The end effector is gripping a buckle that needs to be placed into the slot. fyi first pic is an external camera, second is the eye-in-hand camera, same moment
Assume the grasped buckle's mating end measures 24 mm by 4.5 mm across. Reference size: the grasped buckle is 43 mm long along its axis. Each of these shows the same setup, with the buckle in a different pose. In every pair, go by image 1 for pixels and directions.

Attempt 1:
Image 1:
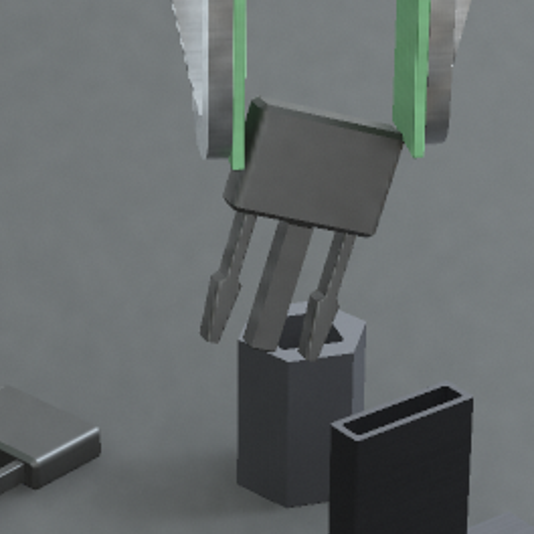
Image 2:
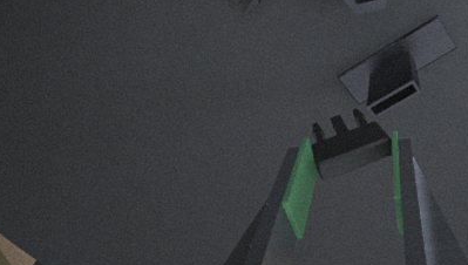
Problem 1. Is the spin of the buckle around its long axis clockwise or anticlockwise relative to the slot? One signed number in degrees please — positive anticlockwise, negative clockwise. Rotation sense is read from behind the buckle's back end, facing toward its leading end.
-19
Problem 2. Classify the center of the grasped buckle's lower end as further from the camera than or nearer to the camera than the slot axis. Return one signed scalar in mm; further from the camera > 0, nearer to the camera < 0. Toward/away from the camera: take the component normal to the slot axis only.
-5.5
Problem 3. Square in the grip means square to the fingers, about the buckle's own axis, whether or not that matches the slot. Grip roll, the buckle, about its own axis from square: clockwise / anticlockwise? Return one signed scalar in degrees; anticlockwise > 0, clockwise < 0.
+9

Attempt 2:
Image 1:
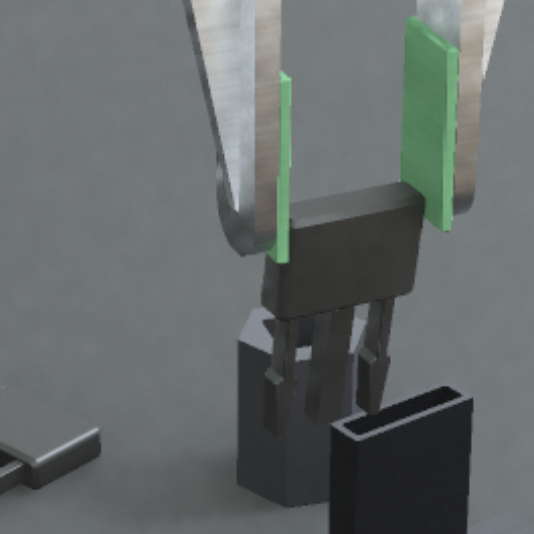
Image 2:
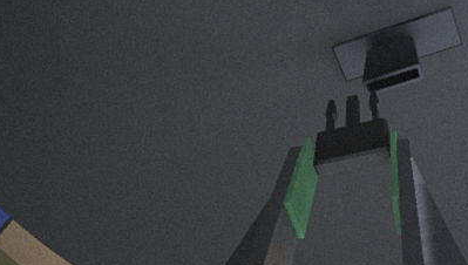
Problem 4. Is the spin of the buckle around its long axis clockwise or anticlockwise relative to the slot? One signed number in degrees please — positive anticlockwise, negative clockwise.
-6
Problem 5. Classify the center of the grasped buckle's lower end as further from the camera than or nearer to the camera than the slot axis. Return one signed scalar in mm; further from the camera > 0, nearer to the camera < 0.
-12.7
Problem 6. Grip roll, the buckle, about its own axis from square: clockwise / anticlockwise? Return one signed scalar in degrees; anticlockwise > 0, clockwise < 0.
+7

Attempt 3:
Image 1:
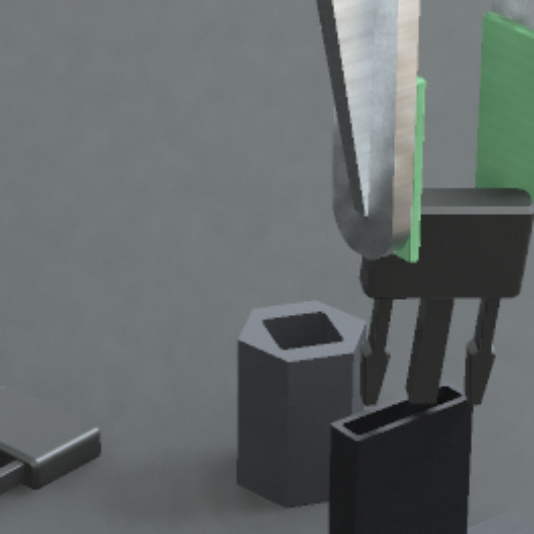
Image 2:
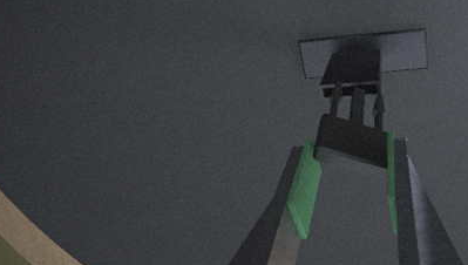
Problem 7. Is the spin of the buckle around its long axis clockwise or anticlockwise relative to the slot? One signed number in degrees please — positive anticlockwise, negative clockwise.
-28
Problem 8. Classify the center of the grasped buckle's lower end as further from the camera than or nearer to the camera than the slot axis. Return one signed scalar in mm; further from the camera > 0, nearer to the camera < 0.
+2.5
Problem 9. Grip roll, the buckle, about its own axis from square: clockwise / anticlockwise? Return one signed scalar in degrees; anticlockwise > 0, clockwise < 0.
-29

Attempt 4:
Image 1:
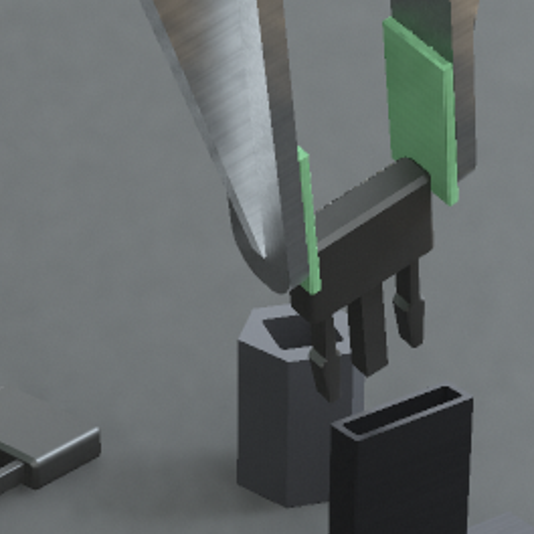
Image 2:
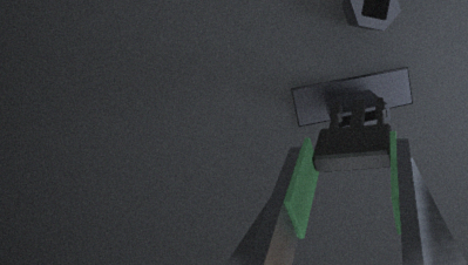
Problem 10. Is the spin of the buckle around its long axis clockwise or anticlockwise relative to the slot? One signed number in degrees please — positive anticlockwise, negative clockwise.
0
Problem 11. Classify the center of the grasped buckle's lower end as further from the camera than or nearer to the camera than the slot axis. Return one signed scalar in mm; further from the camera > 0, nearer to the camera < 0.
+5.7
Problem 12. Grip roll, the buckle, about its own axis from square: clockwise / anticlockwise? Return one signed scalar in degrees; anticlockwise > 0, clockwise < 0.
0

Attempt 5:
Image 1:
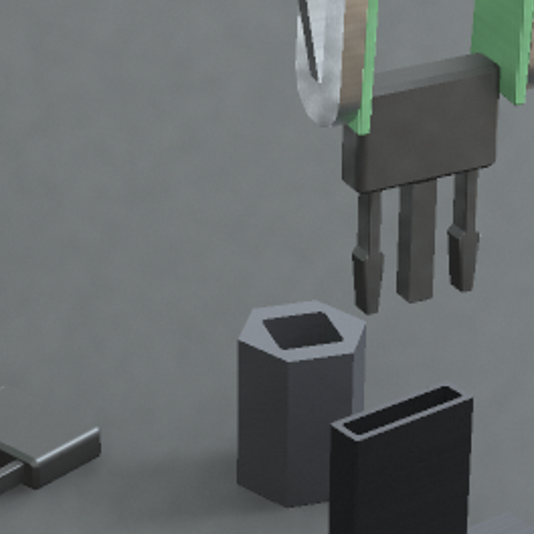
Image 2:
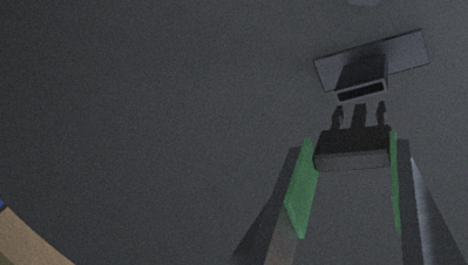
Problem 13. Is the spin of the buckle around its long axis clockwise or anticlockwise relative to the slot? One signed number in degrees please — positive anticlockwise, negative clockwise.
-10
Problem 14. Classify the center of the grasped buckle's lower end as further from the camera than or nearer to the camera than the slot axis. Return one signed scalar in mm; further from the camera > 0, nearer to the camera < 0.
+2.4
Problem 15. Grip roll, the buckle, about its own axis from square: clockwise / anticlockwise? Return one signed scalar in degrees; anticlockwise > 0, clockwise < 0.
+1
